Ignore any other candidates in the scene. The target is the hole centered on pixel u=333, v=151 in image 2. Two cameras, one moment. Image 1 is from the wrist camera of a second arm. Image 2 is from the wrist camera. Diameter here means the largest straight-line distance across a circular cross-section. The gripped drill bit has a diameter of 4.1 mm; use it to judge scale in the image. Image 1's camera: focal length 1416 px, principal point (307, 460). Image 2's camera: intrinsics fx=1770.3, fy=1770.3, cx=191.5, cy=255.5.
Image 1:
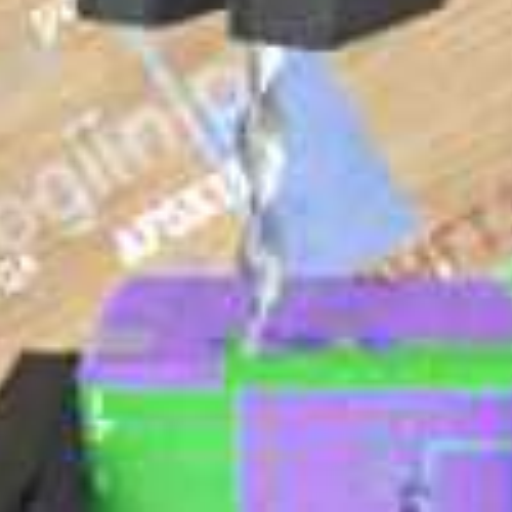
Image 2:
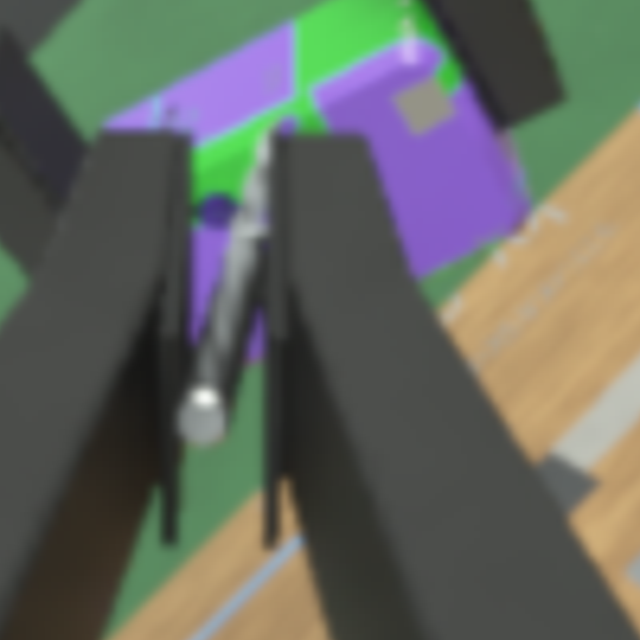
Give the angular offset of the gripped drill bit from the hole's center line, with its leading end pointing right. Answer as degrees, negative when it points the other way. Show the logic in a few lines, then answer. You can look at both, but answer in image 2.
Leading end at (284, 129)
50 mm back along its center line: (219, 357)
If it were straight, that would be at (290, 433)
The difference has a component of 66.3 px left
At about 13.82 px/mm, that's 66.3 / 13.82 = 4.8 mm
Its back end leans asin(4.8 / 50) = 6° that way, so its leading end points right
Final answer: 6
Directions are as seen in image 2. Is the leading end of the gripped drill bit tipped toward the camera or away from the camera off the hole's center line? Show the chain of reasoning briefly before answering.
Leading end at (284, 129)
50 mm back along its center line: (219, 357)
If it were straight, that would be at (290, 433)
The difference has a component of 73.8 px toward the camera
At about 11.39 px/mm, that's 73.8 / 11.39 = 6.5 mm
Its back end leans asin(6.5 / 50) = 7° that way, so its leading end points away from the camera
Final answer: away
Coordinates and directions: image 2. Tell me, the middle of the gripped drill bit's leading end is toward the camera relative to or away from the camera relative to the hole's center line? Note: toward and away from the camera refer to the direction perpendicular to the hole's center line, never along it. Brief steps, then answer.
Image 2: leading end at (284, 129), hole at (333, 151)
Image 1: leading end at (260, 348), hole at (234, 342)
Let g be the gap along the axis, d the offset away from image 2's camera, and s the offset to the right in image 2
s ≈ -4.7 mm
In image 2 it looks -2.5 mm out along the axis: 0.45 g + 0.89 d + 0.03 s = -2.5
In image 1 it looks -0.5 mm out along the axis: 0.92 g + 0.33 d + 0.2 s = -0.5
Solving: g = 1.7 mm, d = -3.5 mm
Final answer: toward
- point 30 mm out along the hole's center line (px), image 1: (226, 2)
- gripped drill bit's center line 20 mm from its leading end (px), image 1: (261, 133)
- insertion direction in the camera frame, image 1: [0.00, 0.88, 0.47]
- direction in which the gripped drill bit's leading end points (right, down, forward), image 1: [-0.03, 0.80, 0.60]
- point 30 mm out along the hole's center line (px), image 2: (345, 312)
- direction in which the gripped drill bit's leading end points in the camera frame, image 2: [0.14, -0.39, 0.91]
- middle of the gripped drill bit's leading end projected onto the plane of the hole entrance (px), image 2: (284, 122)
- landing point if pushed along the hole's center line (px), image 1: (260, 366)
